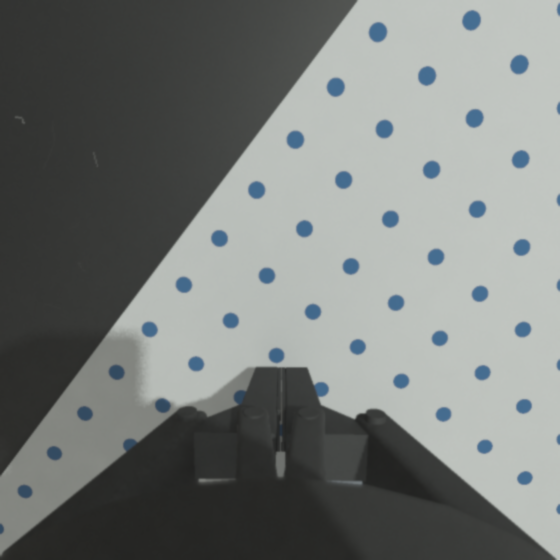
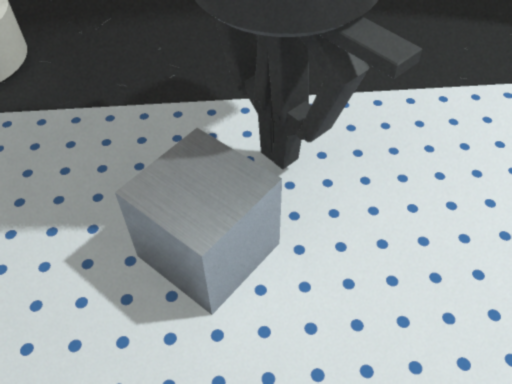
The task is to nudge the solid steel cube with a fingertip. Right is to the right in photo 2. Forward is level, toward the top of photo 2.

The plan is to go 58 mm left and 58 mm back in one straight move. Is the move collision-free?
No.
